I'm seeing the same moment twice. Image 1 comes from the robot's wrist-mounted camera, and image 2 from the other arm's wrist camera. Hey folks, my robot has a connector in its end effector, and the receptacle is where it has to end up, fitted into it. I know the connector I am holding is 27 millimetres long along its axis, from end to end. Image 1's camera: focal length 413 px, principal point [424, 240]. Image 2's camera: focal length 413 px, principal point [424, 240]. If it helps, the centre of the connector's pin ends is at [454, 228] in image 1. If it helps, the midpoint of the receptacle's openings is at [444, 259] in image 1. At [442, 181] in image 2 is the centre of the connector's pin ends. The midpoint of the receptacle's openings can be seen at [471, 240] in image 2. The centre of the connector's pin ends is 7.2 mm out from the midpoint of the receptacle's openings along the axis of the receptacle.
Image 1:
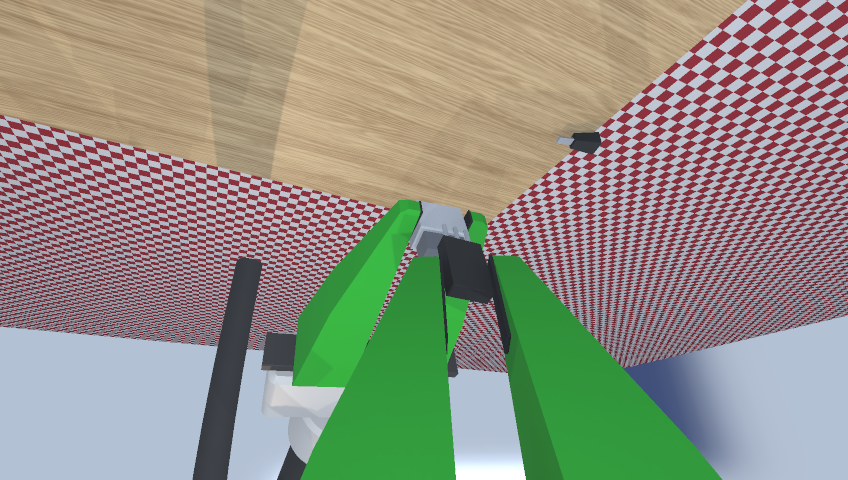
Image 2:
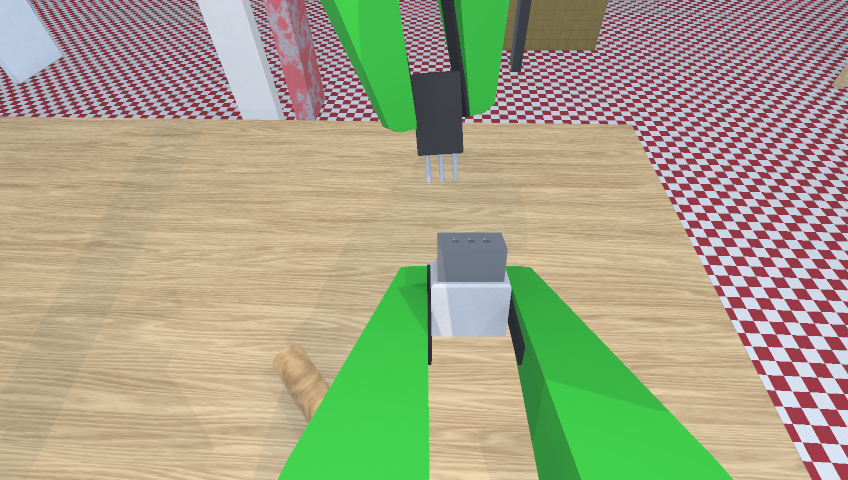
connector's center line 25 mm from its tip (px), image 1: [469, 290]
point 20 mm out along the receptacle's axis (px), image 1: [456, 306]
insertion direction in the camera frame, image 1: [-0.15, -0.69, 0.71]
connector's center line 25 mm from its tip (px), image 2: [436, 80]
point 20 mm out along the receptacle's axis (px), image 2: [476, 155]
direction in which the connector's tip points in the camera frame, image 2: [0.08, 0.90, 0.42]
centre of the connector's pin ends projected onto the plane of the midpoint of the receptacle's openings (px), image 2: [441, 206]
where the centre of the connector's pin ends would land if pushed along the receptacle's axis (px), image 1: [450, 212]
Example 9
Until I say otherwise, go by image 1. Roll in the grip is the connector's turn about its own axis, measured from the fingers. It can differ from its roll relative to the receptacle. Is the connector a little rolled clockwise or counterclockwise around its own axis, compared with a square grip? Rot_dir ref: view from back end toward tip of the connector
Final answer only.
clockwise
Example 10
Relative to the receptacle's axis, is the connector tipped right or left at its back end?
left
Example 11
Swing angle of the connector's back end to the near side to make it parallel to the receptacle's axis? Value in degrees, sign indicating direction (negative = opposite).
-4.8
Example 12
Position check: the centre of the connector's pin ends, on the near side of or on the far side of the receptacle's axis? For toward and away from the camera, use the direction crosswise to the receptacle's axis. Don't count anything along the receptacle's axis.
near side
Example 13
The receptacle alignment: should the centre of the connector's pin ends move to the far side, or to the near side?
far side
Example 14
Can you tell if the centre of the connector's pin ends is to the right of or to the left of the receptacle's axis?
right
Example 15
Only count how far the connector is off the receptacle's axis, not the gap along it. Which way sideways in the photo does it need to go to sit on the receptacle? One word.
left
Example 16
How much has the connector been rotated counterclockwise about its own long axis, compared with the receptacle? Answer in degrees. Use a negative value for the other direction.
-2.4
